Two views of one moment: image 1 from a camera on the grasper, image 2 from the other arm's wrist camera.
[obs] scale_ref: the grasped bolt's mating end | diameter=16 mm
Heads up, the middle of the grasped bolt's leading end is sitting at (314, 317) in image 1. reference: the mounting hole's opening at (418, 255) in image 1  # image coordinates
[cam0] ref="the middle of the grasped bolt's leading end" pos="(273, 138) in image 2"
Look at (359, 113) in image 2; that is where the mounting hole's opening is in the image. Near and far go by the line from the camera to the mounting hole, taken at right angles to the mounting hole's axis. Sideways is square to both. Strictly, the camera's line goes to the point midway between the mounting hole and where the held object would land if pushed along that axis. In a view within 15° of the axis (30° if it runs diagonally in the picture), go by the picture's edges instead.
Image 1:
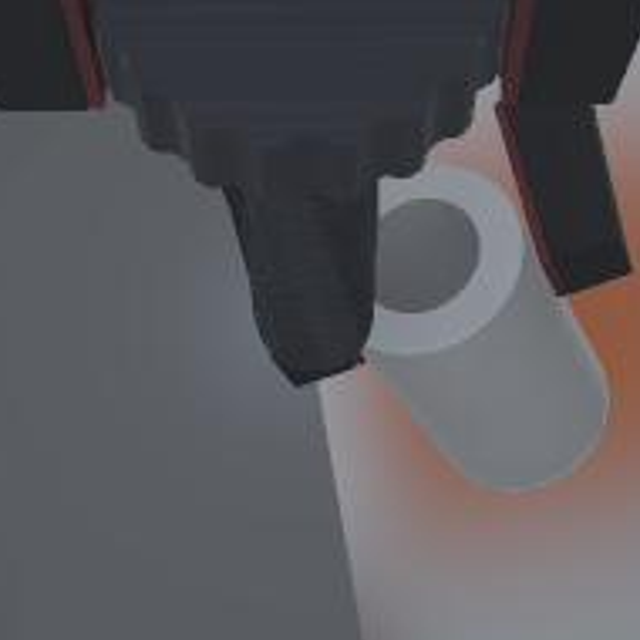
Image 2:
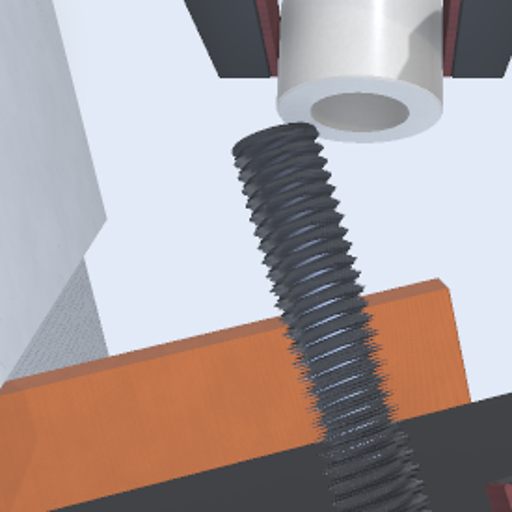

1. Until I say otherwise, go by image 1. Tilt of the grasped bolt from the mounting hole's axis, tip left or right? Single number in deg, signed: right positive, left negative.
-14
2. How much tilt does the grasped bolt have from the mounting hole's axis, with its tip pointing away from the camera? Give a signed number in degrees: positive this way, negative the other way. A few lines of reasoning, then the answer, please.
Tip at (314, 317)
50 mm back along its center line: (306, 142)
If it were straight, that would be at (158, 131)
The difference has a component of 82.1 px toward the camera
At about 7.34 px/mm, that's 82.1 / 7.34 = 11.2 mm
Its rear end leans asin(11.2 / 50) = 13° that way, so its tip points away from the camera
So: +13
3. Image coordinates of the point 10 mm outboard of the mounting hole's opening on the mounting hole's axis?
(395, 221)
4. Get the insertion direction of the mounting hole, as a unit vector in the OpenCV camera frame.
[0.35, 0.41, 0.84]
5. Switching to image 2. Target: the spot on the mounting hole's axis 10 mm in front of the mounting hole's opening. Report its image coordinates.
(358, 168)
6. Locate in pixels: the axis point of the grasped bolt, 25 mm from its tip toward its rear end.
(313, 274)
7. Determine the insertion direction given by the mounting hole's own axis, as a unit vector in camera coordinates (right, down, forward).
[0.01, -0.94, 0.34]
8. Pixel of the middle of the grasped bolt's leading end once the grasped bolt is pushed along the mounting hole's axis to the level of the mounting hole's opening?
(274, 124)
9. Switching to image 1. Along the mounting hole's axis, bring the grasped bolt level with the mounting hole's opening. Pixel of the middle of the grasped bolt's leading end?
(321, 326)
